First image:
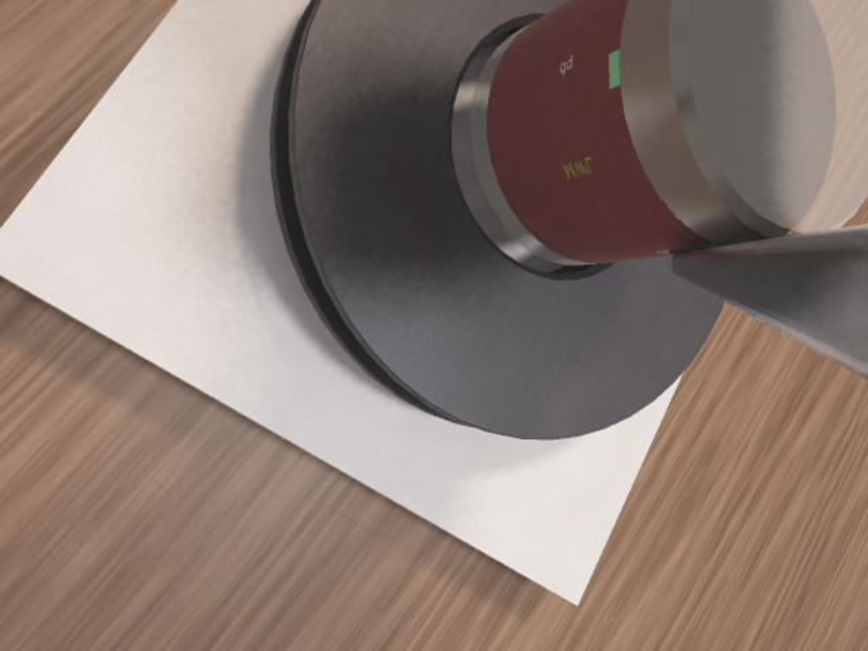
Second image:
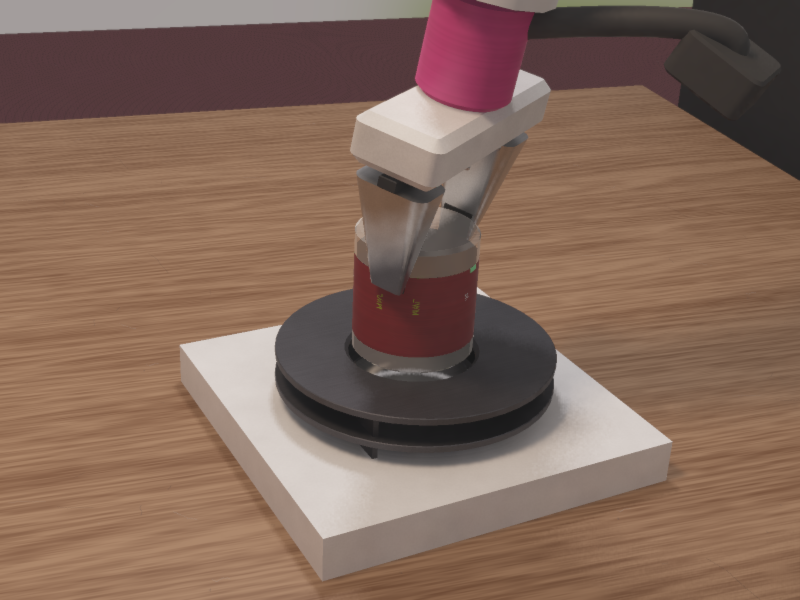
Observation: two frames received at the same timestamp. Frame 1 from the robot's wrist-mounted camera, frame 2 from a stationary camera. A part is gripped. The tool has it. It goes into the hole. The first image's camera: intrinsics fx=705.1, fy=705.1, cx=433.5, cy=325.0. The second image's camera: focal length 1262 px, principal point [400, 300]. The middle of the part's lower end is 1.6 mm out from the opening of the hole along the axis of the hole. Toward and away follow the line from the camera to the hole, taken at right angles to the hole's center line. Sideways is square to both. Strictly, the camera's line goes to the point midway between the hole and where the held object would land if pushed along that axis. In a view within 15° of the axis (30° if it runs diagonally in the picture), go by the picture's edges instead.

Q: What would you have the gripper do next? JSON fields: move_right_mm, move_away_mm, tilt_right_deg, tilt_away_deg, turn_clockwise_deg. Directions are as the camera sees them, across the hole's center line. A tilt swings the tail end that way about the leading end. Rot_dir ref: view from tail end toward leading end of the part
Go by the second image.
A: {"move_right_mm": 0.1, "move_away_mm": 0.1, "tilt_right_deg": 0, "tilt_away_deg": 0, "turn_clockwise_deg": 0}
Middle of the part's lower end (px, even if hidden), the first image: [566, 146]
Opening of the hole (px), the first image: [562, 148]
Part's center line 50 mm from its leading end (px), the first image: [719, 96]
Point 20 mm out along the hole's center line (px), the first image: [613, 131]
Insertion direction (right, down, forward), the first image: [-0.47, -0.01, 0.88]
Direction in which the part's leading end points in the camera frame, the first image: [-0.47, -0.01, 0.88]
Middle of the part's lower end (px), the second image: [411, 345]
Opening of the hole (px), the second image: [411, 347]
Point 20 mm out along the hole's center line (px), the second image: [413, 314]
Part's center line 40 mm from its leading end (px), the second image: [415, 277]
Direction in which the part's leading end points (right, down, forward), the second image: [-0.04, 0.90, 0.44]
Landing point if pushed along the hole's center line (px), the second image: [411, 347]
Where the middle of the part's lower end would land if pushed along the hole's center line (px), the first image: [562, 148]
